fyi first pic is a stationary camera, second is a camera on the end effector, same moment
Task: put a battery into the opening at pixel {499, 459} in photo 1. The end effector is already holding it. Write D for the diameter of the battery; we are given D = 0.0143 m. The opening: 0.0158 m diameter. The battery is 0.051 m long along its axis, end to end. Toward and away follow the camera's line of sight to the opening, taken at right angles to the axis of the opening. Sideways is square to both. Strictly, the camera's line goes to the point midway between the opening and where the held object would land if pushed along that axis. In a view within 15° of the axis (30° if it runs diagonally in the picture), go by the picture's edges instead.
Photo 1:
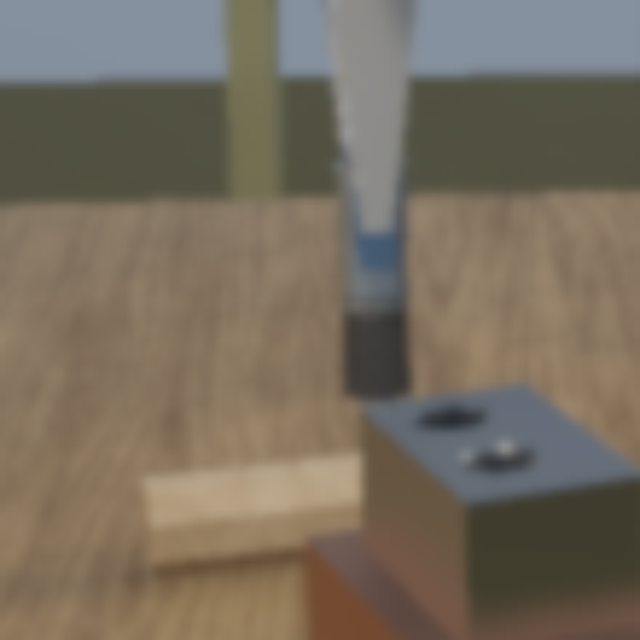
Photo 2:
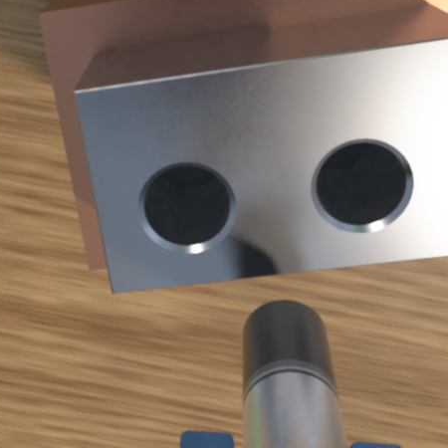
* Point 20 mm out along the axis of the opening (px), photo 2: (388, 233)
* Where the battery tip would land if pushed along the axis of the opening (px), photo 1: (379, 449)
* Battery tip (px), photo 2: (284, 335)
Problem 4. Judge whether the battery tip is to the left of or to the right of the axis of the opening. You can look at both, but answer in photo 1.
Left
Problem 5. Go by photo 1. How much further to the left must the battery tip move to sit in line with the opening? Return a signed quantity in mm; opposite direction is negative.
-25.1
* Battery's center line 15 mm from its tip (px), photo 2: (289, 386)
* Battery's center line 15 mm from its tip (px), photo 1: (376, 325)
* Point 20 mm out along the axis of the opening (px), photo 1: (498, 368)
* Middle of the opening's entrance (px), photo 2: (362, 186)
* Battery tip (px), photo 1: (378, 394)
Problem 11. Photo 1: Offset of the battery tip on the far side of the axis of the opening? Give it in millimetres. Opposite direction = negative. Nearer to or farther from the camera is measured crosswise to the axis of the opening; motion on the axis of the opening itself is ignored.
9.4
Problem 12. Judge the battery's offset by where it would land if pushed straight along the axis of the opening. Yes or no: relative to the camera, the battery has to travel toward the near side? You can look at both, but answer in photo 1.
Yes
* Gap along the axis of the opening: 12.3 mm
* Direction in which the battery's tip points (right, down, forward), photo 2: [0.13, -0.31, 0.94]
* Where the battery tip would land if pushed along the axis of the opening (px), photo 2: (277, 300)
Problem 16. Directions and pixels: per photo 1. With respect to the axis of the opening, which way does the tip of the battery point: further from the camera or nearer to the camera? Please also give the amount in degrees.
Nearer, 3°
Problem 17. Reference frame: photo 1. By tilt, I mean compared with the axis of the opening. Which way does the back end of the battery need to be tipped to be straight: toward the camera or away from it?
The back end needs to be tipped toward the camera.
